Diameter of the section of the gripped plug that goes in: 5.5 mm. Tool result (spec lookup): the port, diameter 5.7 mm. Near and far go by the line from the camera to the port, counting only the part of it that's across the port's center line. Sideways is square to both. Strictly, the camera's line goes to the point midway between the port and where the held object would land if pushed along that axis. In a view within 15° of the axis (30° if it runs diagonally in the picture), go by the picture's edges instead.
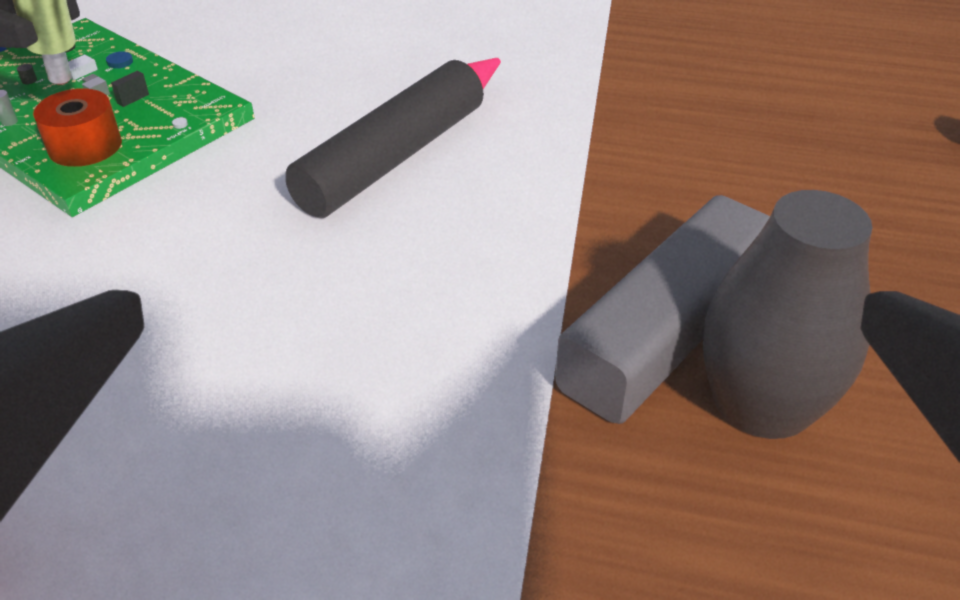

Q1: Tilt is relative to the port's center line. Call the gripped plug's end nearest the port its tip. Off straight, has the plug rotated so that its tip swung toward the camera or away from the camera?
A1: Away from the camera
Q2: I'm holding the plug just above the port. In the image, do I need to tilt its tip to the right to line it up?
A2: Yes
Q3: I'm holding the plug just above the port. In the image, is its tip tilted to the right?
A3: No
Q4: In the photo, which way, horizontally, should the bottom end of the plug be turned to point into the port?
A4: Right
